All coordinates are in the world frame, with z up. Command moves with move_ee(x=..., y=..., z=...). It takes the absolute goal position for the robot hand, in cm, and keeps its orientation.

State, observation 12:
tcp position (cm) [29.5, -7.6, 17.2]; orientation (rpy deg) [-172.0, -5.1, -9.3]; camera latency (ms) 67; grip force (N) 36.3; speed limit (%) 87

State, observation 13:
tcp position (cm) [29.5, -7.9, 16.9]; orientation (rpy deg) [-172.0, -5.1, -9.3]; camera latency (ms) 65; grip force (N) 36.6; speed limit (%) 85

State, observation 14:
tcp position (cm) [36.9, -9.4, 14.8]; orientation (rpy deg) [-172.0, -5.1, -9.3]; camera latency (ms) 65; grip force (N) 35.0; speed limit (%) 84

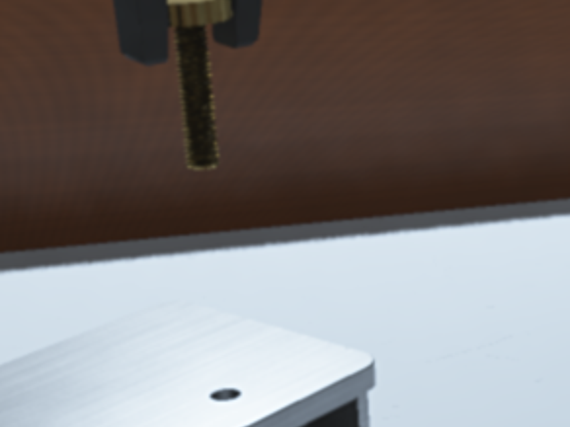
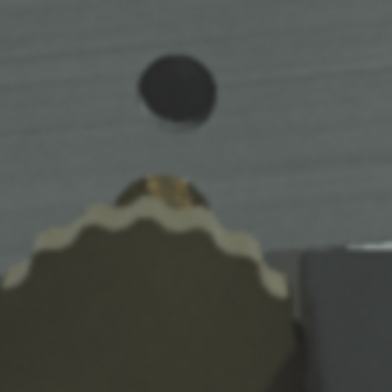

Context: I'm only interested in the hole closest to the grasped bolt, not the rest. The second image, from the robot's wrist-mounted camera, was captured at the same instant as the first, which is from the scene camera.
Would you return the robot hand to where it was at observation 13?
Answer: move_ee(x=29.5, y=-7.9, z=16.9)
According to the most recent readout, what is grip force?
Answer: 35.0 N
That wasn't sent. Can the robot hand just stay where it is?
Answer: move_ee(x=36.9, y=-9.4, z=14.8)
